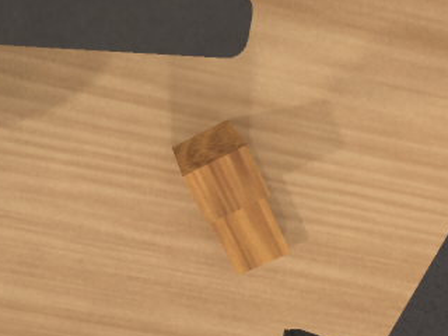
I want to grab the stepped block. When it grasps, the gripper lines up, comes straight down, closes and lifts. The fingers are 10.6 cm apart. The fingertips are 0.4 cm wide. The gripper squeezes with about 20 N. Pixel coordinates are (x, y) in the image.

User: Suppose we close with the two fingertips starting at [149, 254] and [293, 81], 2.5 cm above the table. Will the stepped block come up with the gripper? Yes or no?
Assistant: Yes
